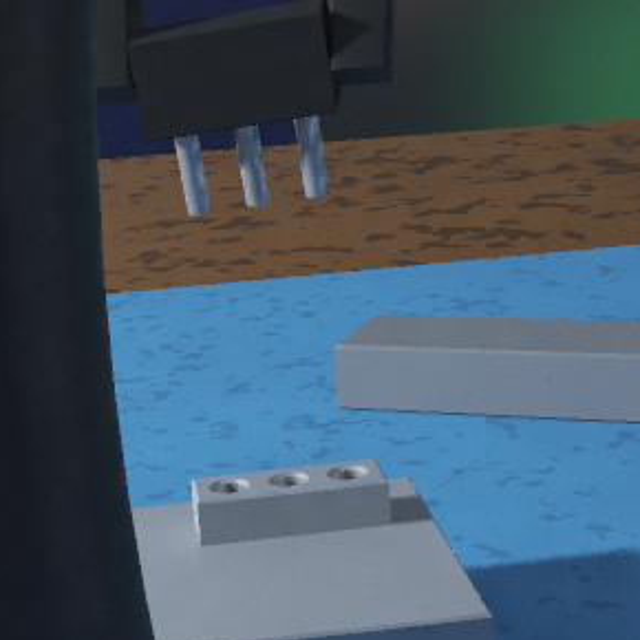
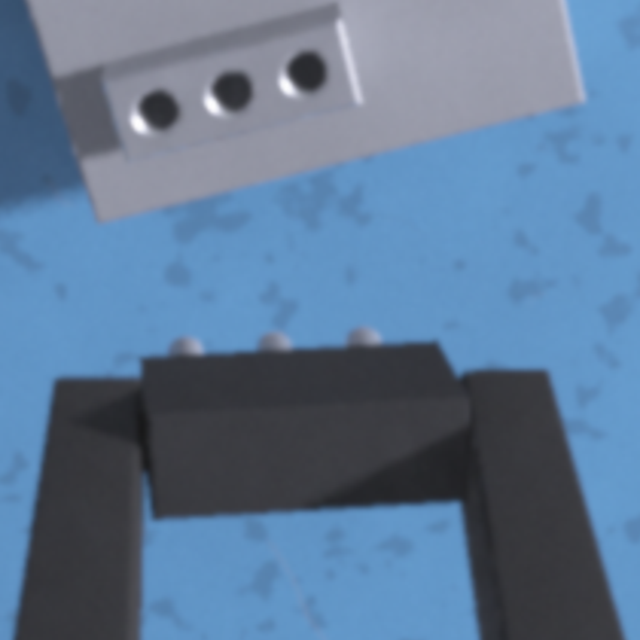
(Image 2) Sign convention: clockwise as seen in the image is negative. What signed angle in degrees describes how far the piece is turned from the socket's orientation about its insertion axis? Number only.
-14
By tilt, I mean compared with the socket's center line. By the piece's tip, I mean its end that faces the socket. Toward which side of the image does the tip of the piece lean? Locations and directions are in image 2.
Left
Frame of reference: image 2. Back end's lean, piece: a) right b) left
a
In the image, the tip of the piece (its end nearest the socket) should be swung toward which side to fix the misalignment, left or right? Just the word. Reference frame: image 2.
right
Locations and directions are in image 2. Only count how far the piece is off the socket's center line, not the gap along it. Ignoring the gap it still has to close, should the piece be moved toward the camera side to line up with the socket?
Yes
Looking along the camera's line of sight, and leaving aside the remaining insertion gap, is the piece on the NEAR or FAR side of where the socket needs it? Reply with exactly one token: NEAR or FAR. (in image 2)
FAR
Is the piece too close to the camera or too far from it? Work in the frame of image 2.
Too far
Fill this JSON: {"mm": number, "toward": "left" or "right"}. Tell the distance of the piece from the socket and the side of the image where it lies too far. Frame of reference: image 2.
{"mm": 2.5, "toward": "right"}
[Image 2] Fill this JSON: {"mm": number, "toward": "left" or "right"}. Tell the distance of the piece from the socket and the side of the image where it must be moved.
{"mm": 2.5, "toward": "left"}
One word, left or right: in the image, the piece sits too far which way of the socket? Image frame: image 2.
right
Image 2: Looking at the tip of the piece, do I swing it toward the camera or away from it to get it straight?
Toward
